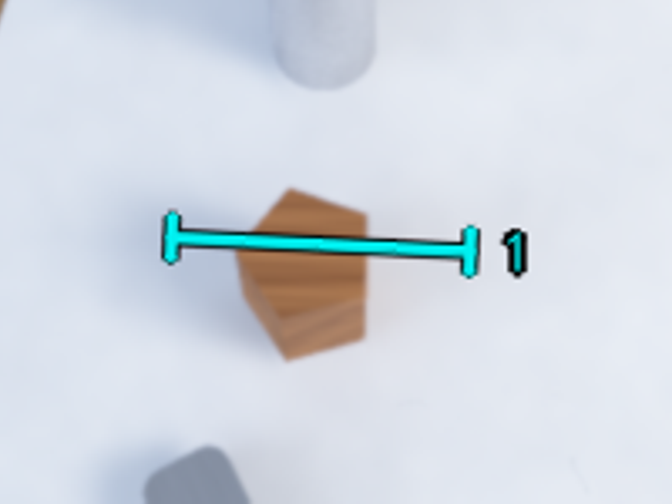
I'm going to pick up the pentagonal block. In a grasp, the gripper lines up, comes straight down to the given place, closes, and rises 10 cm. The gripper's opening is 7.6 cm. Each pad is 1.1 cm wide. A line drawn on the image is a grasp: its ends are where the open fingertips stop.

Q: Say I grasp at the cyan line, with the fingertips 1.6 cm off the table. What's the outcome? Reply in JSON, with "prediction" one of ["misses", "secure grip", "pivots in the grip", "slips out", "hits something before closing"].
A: {"prediction": "secure grip"}
